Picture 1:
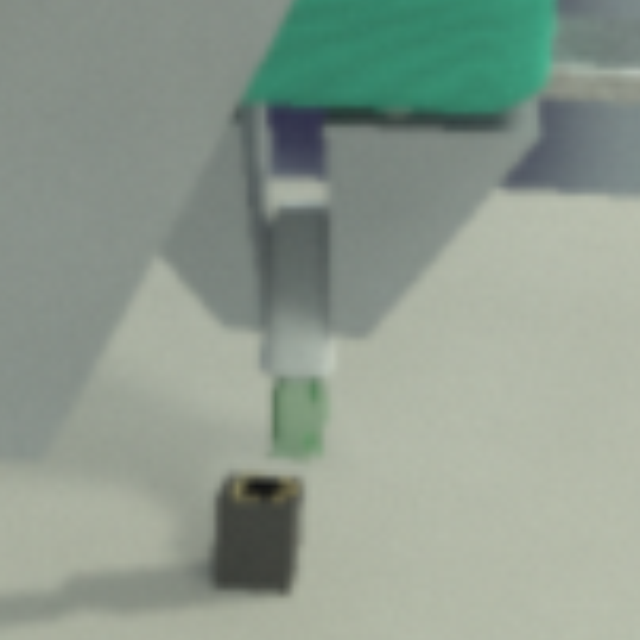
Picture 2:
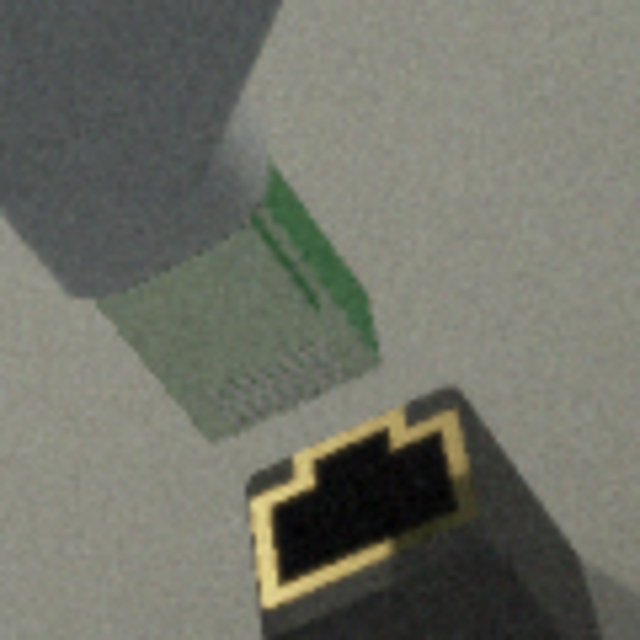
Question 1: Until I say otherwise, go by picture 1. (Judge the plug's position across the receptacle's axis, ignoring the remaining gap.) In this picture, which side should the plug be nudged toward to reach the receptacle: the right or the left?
It should be nudged toward the left.
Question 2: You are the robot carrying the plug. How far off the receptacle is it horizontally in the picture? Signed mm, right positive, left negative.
+5.3 mm
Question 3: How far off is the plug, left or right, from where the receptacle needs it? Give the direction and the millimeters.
5.3 mm right
